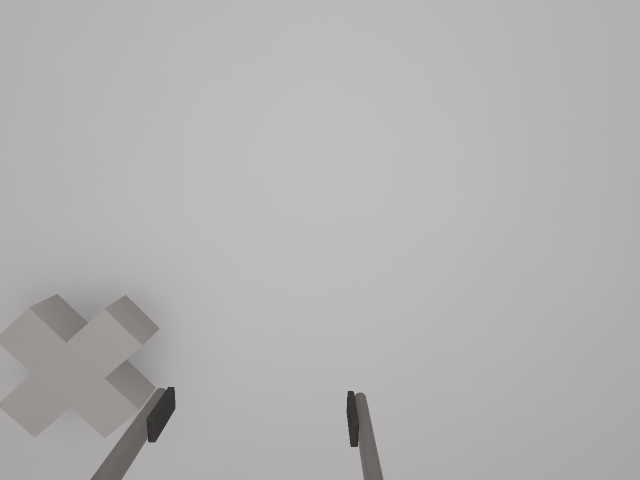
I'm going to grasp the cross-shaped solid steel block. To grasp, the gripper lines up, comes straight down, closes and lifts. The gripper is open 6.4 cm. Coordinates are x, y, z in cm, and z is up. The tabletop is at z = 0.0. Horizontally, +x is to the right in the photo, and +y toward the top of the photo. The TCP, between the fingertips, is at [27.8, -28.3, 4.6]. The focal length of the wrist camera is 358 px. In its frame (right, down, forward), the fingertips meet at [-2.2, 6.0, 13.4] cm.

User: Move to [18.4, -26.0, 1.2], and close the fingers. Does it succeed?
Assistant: No

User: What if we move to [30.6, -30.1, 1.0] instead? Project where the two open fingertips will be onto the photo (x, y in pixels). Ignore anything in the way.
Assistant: [265, 385] and [397, 388]

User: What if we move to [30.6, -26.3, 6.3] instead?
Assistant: [236, 376] and [437, 381]

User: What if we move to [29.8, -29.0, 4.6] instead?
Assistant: [229, 414] and [398, 418]

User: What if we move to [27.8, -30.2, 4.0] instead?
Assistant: [183, 431] and [344, 435]

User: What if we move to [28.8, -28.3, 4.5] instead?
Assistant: [202, 395] and [372, 399]

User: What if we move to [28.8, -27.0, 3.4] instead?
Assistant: [209, 351] and [369, 355]
